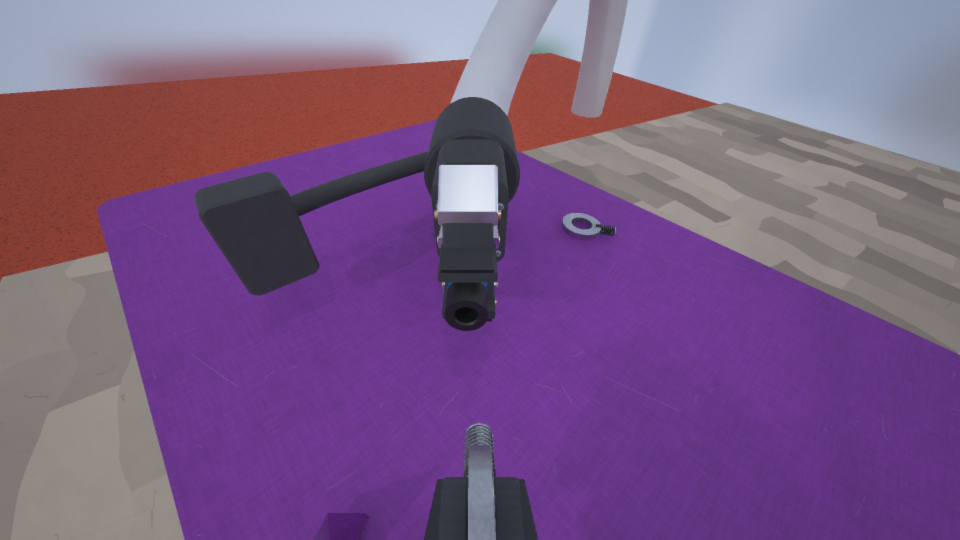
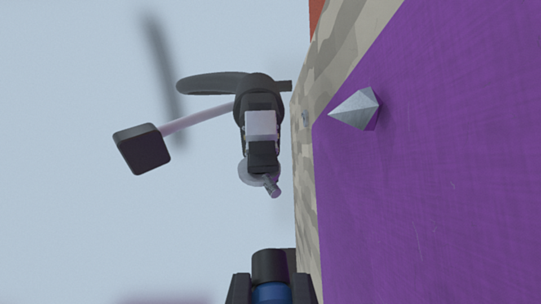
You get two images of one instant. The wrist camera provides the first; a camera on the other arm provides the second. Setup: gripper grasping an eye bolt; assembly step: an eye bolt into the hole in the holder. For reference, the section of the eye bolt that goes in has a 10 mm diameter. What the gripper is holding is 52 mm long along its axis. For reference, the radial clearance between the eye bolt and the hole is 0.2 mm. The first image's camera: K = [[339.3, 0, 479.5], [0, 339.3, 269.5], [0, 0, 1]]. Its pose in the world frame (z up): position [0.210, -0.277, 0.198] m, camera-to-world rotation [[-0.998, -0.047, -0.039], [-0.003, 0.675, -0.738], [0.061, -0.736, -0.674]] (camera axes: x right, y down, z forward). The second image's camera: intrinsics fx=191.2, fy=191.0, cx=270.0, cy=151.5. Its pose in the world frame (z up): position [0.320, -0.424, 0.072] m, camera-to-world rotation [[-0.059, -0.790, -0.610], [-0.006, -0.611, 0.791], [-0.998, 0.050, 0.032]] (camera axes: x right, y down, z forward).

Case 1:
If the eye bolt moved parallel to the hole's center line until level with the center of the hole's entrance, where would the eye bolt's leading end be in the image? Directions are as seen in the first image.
[479, 330]
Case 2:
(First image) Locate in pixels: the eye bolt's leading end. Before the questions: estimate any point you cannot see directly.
[478, 433]
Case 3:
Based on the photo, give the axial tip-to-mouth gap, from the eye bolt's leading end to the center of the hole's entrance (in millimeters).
48 mm
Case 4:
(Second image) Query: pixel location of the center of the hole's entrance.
[269, 256]
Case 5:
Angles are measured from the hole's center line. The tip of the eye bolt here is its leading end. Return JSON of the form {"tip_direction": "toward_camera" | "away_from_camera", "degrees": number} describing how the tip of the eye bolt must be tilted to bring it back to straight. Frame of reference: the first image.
{"tip_direction": "toward_camera", "degrees": 22}
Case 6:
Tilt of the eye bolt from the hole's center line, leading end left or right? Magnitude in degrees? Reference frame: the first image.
0°
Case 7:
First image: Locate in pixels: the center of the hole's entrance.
[466, 316]
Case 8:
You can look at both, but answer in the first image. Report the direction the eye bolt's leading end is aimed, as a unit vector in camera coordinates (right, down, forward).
[-0.02, -0.29, 0.96]
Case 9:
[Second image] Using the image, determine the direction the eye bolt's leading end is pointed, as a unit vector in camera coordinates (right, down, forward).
[0.44, 0.53, -0.72]
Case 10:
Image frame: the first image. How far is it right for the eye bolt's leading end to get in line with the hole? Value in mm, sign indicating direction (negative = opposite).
-6
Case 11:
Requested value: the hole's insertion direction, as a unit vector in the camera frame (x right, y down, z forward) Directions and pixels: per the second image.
[0.08, 0.61, -0.79]
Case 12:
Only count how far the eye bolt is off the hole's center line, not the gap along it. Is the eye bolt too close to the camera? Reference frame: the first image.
No.
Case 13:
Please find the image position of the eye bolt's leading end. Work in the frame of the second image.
[276, 194]
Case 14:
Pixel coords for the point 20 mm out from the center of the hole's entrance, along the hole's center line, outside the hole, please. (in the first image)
[464, 352]
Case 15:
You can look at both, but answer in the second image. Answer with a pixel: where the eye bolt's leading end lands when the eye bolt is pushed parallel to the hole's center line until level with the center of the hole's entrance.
[284, 259]
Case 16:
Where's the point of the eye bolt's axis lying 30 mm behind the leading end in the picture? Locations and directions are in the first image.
[480, 517]
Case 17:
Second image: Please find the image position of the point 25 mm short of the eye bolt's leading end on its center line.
[263, 174]
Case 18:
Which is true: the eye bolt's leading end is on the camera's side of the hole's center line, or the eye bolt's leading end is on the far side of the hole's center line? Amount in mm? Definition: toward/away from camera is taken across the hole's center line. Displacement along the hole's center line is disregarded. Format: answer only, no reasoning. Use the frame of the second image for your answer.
far side, 6 mm
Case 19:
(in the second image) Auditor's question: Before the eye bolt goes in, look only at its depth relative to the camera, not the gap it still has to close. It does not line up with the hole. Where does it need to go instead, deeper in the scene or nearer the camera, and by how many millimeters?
Nearer the camera, 6 mm
